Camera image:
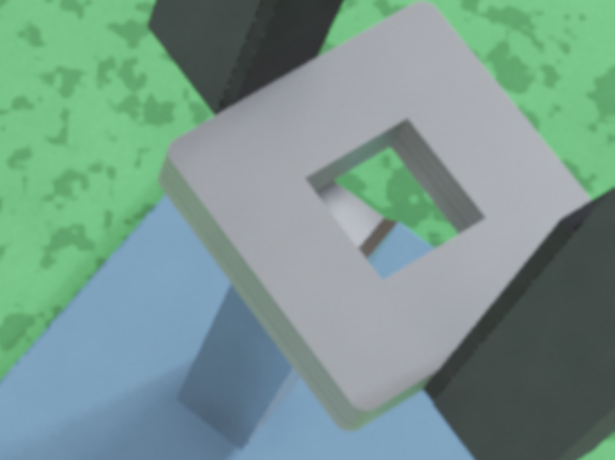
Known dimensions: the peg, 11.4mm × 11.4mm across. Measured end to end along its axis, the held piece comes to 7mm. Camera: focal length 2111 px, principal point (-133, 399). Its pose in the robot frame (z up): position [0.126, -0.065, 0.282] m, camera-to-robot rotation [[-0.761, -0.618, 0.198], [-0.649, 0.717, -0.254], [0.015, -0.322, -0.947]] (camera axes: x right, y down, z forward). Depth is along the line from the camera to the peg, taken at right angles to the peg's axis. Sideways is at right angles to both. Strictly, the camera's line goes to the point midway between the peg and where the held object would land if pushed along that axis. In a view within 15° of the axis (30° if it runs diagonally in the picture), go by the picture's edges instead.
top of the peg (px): (330, 221)
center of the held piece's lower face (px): (378, 225)
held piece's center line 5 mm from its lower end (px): (390, 206)
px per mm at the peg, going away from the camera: 8.2
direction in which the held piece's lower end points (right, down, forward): [-0.04, 0.34, 0.94]
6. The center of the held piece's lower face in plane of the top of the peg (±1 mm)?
yes
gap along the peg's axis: 0.8 mm
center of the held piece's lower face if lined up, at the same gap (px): (331, 218)
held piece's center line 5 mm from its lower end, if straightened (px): (389, 207)
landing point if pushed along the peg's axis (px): (376, 228)
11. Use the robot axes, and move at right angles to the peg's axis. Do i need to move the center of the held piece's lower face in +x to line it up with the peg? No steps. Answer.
yes
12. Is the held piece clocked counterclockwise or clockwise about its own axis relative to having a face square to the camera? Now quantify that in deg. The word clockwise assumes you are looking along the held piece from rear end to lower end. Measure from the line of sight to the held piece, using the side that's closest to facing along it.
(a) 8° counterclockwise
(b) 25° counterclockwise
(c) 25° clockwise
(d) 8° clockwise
c
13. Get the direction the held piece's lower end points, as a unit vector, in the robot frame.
[0.00, 0.03, -1.00]
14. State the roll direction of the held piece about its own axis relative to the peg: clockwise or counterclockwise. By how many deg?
17° clockwise
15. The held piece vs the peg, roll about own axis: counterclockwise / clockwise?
clockwise
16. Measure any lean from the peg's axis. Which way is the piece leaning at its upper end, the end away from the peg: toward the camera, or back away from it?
Back away from it
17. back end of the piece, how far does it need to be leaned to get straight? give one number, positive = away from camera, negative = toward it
-2°
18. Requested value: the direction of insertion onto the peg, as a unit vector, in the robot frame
[0.00, 0.00, -1.00]
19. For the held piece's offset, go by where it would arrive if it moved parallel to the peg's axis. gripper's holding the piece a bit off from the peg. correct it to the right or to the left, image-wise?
to the left
